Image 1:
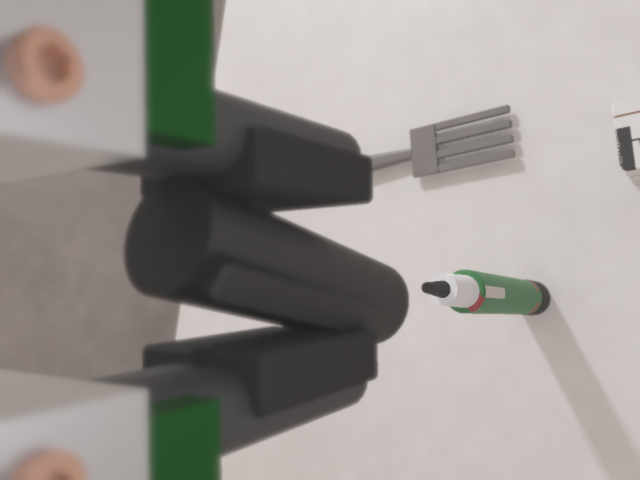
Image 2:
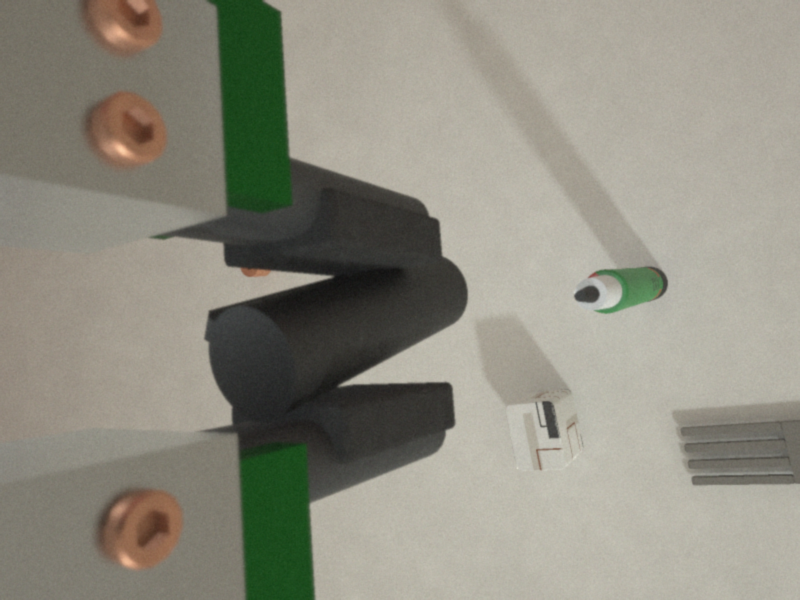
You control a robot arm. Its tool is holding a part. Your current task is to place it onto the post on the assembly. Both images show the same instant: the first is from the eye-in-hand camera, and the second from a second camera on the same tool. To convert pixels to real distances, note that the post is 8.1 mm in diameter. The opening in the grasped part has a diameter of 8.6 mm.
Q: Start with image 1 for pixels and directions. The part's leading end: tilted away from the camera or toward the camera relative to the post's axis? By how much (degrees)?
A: Toward, 1 deg
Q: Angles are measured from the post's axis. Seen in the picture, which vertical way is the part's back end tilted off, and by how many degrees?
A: Up, 8°
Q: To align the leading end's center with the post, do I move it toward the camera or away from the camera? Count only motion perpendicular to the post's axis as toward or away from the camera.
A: Away
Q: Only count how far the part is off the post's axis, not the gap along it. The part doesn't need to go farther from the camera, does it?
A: Yes, it does.
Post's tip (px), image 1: [426, 287]
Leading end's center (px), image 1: [372, 303]
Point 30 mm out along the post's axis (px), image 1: [355, 280]
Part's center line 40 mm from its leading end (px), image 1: [168, 235]
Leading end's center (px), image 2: [434, 291]
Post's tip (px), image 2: [579, 296]
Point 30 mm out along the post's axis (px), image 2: [530, 305]
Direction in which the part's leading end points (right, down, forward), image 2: [0.51, -0.20, 0.84]
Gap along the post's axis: 42.9 mm
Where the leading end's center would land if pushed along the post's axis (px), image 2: [528, 283]
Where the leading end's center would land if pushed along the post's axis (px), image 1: [475, 307]
